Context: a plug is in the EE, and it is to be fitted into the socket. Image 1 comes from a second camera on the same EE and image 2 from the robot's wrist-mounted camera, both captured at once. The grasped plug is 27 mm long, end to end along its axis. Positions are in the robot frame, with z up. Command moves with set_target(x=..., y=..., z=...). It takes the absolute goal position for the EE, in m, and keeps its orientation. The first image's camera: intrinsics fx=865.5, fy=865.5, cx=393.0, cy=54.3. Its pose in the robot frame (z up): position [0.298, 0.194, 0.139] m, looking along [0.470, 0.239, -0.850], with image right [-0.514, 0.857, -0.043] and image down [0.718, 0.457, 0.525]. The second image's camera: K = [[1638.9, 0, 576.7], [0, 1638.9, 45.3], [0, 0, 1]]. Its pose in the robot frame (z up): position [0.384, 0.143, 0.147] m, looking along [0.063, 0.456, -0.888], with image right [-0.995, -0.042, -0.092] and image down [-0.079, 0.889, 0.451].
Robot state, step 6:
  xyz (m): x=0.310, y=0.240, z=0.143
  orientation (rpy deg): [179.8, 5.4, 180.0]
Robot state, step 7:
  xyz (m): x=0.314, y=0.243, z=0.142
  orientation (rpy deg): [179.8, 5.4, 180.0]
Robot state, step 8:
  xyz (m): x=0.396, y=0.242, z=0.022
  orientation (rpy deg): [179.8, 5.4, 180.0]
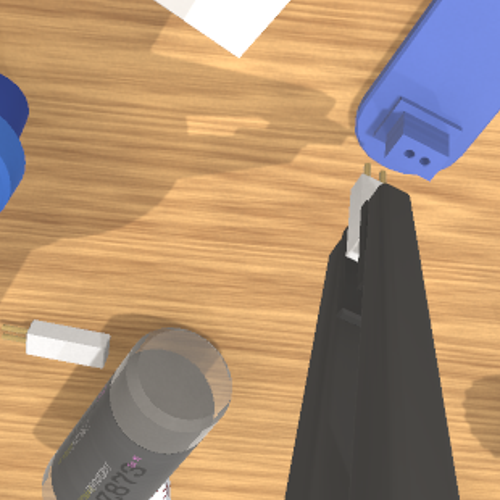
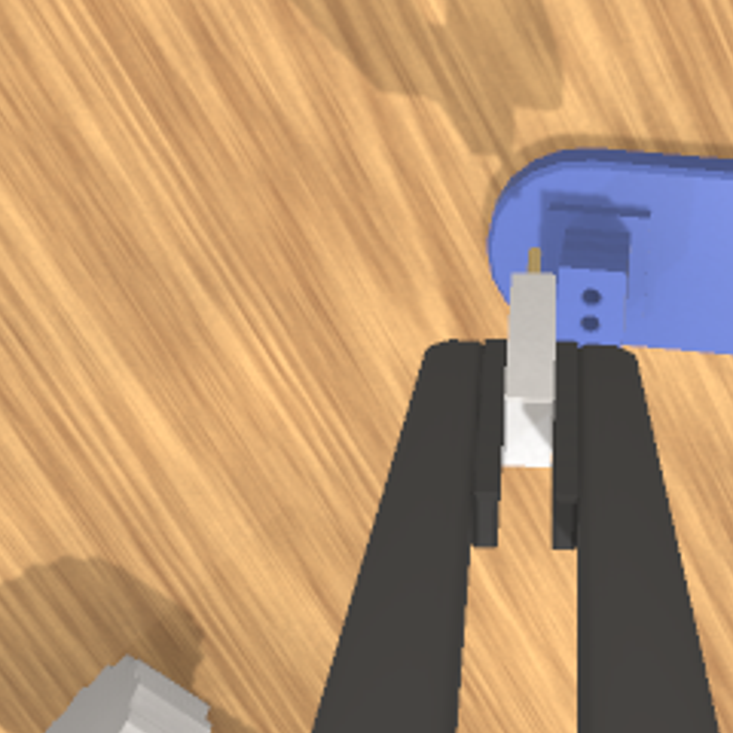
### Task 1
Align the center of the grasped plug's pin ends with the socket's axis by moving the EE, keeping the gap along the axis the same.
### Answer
set_target(x=0.390, y=0.248, z=0.022)
